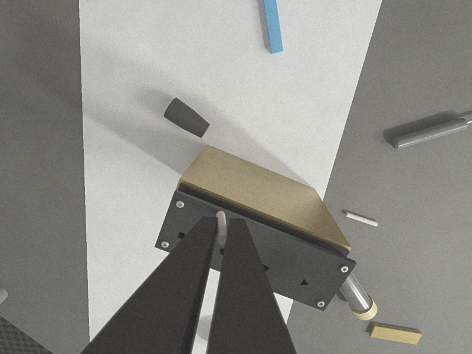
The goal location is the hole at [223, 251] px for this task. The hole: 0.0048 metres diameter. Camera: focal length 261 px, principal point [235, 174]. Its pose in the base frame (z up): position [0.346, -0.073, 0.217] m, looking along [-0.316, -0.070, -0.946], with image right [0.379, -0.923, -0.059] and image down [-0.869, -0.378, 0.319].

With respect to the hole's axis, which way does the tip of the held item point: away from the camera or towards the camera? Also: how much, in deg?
10° away
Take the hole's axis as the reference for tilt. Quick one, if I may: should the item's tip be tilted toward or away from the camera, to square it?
Toward
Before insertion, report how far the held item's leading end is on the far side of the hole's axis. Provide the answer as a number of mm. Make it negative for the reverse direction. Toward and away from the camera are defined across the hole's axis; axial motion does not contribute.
-24.0
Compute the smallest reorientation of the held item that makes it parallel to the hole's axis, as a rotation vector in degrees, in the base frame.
[-5, -11, 0]
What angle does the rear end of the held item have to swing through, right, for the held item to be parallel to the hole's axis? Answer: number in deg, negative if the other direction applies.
-7
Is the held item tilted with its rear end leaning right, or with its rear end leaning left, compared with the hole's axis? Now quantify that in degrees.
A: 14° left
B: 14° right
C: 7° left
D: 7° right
D
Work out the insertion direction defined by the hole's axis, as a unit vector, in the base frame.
[0.00, 0.00, -1.00]
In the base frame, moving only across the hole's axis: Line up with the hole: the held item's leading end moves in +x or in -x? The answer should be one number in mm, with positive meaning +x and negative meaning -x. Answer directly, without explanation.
-22.4
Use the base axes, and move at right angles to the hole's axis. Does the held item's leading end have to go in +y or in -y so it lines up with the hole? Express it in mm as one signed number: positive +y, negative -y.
-10.4
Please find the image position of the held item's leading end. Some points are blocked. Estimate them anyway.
[220, 214]
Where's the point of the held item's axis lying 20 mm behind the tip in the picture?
[221, 228]
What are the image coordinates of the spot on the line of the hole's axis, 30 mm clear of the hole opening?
[216, 288]
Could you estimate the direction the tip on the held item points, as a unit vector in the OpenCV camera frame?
[-0.09, -0.18, 0.98]
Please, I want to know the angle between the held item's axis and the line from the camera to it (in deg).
19
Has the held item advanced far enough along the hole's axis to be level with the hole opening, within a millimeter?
Yes
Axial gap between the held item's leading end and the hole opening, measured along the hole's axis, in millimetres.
0.6 mm
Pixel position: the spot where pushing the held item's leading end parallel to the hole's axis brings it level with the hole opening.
[220, 214]
